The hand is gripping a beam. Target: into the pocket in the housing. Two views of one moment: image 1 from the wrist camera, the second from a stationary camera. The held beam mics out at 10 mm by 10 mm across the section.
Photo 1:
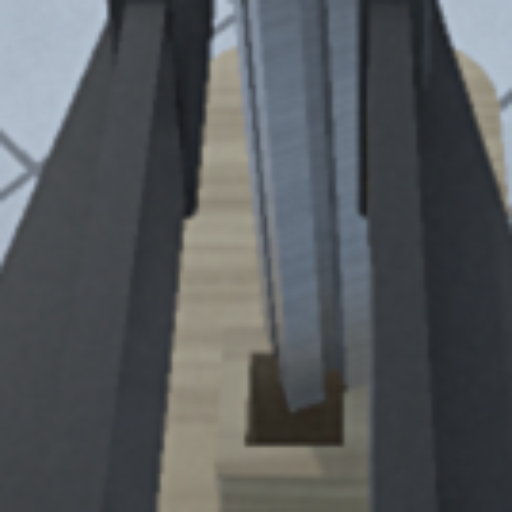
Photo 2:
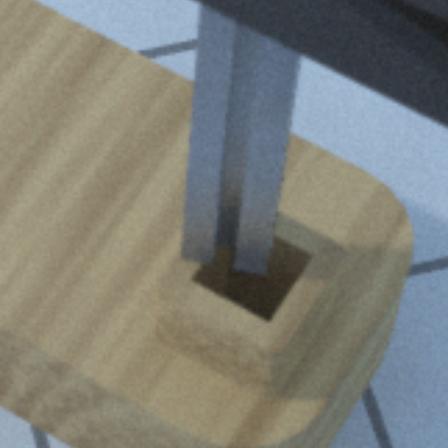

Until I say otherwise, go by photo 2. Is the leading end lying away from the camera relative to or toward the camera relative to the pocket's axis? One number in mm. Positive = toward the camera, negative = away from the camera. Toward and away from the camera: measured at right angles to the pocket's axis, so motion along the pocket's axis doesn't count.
-4.1
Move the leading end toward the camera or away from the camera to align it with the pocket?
toward
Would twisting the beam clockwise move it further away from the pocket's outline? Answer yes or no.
No
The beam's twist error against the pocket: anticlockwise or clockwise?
The twist error is anticlockwise.
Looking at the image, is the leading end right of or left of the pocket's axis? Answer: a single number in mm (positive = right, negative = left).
-3.1
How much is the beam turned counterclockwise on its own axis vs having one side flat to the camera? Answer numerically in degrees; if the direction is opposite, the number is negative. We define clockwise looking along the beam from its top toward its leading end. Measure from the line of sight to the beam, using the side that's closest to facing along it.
-4.6
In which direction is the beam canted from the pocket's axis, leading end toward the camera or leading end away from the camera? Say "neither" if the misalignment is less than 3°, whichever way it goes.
neither
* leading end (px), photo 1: [320, 354]
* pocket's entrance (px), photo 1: [296, 398]
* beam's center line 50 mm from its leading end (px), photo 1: [300, 42]
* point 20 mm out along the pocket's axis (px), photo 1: [292, 285]
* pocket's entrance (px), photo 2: [252, 267]
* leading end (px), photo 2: [230, 230]
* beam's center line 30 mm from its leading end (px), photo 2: [246, 93]
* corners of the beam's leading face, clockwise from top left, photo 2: [196, 185], [279, 201], [265, 275], [180, 258]
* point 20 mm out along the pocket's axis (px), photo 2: [266, 178]
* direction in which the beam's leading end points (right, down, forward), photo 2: [0.01, 0.49, 0.87]
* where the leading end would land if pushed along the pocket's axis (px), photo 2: [230, 233]
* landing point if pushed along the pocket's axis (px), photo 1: [320, 358]
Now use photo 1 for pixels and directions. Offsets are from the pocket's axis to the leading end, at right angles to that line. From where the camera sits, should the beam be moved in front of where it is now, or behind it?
in front
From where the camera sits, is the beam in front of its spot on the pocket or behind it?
behind
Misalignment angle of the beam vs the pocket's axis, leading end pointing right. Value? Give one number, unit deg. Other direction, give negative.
+1.5
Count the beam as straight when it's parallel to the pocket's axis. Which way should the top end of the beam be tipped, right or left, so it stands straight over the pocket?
It should be tipped right.
